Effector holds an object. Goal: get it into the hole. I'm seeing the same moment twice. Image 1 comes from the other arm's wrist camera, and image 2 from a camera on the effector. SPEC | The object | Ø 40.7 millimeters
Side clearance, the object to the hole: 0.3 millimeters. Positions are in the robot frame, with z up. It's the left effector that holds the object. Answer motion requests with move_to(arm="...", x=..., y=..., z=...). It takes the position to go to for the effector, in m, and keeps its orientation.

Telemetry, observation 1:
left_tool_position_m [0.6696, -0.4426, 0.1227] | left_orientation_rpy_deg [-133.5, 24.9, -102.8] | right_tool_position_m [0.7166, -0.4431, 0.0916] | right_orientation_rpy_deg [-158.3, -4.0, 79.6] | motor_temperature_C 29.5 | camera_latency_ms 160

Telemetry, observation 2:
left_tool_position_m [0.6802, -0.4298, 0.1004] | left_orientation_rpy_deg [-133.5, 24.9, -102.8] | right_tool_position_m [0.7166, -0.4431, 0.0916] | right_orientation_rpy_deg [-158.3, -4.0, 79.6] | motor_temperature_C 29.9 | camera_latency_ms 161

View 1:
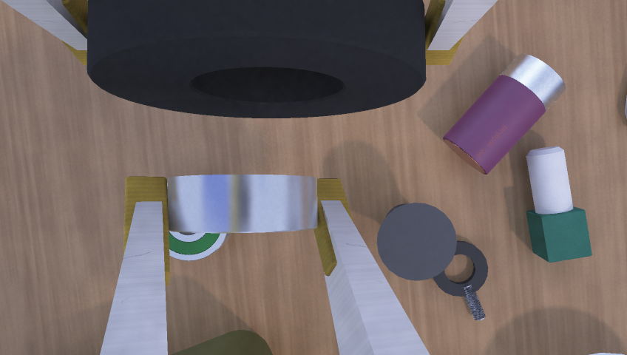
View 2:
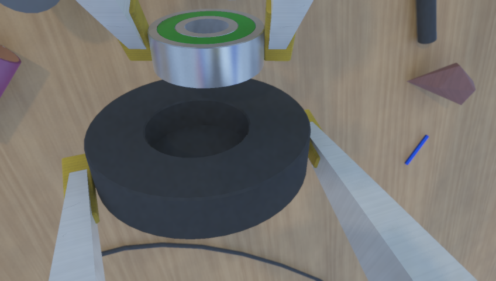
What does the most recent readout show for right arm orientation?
[-158.3, -4.0, 79.6]
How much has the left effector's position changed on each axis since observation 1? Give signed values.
[0.0106, 0.0128, -0.0223]
